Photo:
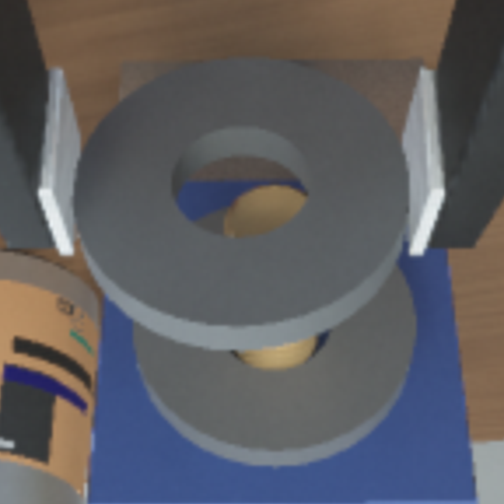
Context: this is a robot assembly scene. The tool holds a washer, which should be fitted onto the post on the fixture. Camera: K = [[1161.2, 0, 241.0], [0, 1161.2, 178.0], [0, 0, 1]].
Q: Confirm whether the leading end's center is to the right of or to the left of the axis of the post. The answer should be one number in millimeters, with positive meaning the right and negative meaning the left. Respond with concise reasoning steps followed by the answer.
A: Leading end at [242, 207], post at [275, 221]
Gap along the axis ≈ 2.9 mm
Pushed straight on, it lands at [242, 221]
Its miss has a component of 32.2 px to the left
Scale that way ≈ 8.15 px/mm
Offset = 32.2 / 8.15 = 4.0 mm
Answer: -4.0
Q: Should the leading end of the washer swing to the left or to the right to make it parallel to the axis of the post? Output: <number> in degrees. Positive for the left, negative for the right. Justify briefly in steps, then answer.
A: Leading end at [242, 207]
10 mm back along its center line: [239, 155]
If it were straight, that would be at [241, 158]
The difference has a component of 2.1 px to the left
At about 8.79 px/mm, that's 2.1 / 8.79 = 0.2 mm
Its tail end leans asin(0.2 / 10) = 1° that way, so its leading end points to the right
Answer: 1
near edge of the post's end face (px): [275, 258]
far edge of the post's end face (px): [274, 186]
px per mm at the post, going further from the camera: 6.8
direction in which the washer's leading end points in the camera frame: [0.04, 0.61, 0.79]
